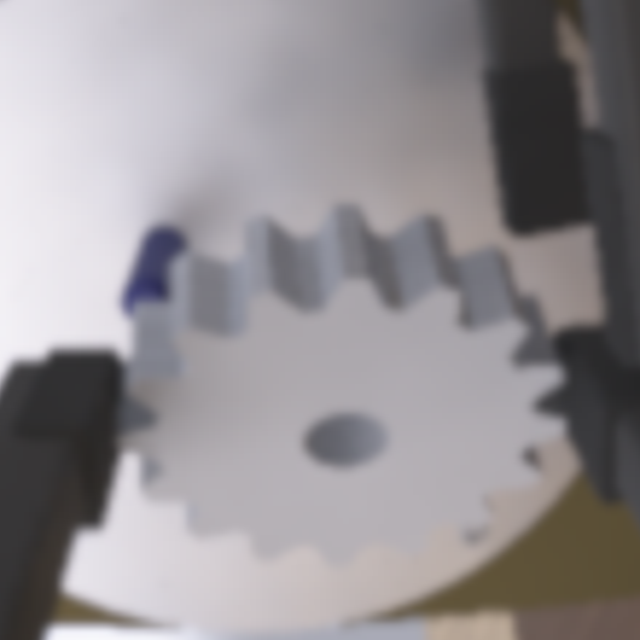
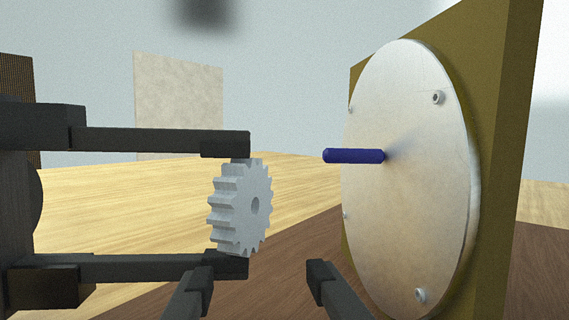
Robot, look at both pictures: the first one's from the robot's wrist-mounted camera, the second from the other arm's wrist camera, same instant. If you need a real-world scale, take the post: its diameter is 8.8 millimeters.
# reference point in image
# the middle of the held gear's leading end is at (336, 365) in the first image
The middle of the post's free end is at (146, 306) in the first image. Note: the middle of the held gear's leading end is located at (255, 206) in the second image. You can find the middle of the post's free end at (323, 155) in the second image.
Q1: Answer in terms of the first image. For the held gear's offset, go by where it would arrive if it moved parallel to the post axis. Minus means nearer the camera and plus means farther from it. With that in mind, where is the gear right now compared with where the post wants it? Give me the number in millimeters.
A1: -8.3 mm

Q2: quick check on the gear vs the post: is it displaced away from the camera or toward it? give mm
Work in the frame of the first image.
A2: toward the camera, 8.3 mm

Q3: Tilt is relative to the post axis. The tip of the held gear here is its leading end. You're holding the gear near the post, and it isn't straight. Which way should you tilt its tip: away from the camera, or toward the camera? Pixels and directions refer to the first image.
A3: away

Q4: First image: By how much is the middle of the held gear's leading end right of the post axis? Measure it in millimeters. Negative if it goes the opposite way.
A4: 27.2

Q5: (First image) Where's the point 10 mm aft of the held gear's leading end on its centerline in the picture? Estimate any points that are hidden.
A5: (344, 423)

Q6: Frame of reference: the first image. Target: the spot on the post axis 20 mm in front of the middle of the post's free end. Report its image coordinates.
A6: (132, 351)

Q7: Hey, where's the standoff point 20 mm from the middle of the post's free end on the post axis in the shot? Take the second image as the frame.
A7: (287, 154)

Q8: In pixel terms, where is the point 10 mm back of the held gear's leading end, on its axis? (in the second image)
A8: (239, 204)

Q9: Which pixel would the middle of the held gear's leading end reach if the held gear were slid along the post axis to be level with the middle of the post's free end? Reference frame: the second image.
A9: (322, 206)

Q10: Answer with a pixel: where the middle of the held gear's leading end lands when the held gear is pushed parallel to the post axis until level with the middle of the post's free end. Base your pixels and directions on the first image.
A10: (326, 276)
